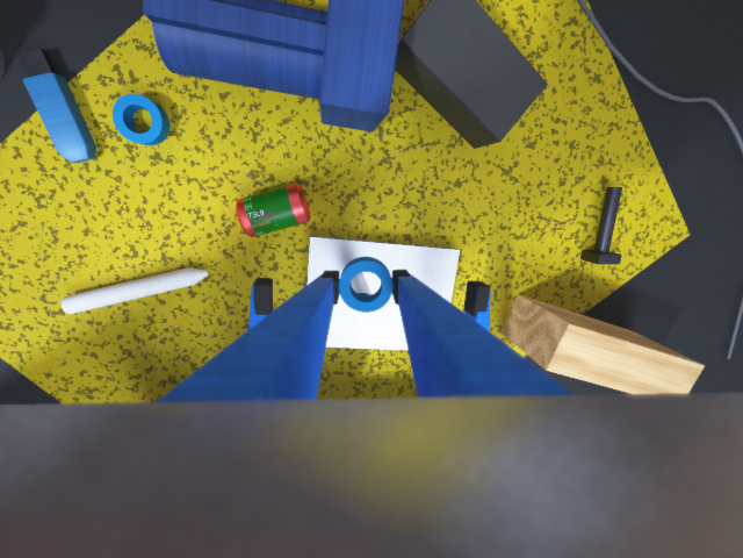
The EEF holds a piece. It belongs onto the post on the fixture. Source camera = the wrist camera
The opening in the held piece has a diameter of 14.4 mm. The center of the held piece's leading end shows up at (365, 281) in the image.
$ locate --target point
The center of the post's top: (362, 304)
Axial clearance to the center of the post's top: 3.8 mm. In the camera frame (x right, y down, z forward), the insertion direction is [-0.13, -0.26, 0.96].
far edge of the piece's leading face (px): (373, 304)
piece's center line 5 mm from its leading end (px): (365, 284)
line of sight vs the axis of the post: 20 degrees
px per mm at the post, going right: 2.0
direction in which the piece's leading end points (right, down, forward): [-0.02, -0.27, 0.96]
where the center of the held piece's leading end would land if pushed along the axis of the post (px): (365, 279)
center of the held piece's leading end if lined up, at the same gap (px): (363, 307)
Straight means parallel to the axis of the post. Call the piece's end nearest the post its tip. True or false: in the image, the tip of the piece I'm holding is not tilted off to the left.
True
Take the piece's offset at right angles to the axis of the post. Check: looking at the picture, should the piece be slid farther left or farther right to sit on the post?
Farther left
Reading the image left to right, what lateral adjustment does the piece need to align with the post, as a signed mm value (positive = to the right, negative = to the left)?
-5.4 mm
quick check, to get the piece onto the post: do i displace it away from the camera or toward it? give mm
away from the camera, 12.1 mm
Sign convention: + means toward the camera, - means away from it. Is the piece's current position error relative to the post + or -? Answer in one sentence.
The error is +.
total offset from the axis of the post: 1.32 cm
